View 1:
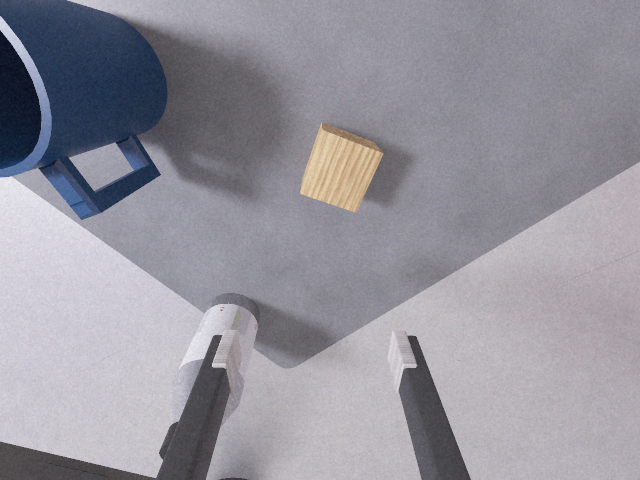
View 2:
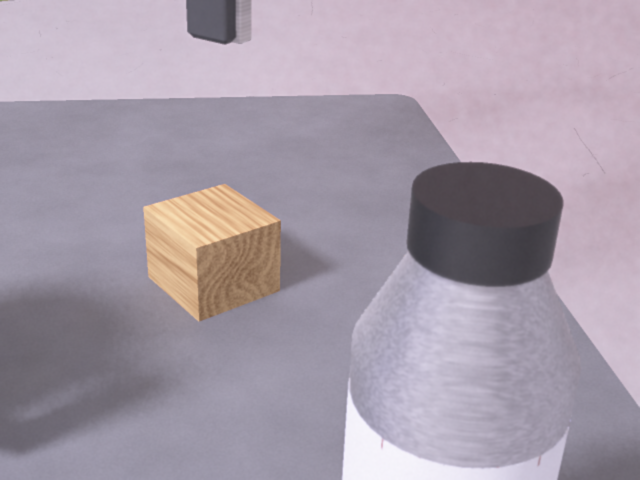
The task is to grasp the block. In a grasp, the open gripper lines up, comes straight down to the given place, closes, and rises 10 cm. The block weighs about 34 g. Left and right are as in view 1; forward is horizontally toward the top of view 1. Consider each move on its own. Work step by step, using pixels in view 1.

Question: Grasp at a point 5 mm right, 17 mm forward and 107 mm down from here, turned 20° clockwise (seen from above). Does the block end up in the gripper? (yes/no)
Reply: Open fingertips: [279, 195] and [363, 224]
Their height above the table: 20 mm
Way in: clear.
Between the pads: nothing. They close 4 mm to the side of it.
Answer: no

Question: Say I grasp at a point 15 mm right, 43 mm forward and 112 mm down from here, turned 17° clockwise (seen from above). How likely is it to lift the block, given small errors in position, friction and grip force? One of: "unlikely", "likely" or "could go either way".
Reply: Open fingertips: [291, 158] and [379, 186]
Their height above the table: 15 mm
Way in: clear.
The fingers overlap it by 19 mm from their tips.
Width at the pads: 39 mm
Once gripped, the pads press on it head-on.
Weight: about 34 g
Center of mass: [338, 167], 4 mm horizontally from the middle of where it's gripped
The pads can hold that.
Answer: likely

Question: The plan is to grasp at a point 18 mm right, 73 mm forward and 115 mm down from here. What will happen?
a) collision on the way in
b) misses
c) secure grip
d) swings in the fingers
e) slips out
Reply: Open fingertips: [293, 126] and [391, 127]
Their height above the table: 12 mm
Way in: clear.
The fingers overlap it by 22 mm from their tips.
They meet a corner or a slope.
That's too steep for friction to hold.
Answer: e

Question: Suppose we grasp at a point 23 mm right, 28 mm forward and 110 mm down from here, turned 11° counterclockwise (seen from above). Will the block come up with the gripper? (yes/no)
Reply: Open fingertips: [303, 202] and [393, 186]
Their height above the table: 18 mm
Way in: clear.
The fingers overlap it by 16 mm from their tips.
They meet a corner or a slope.
That's too steep for friction to hold.
Answer: no
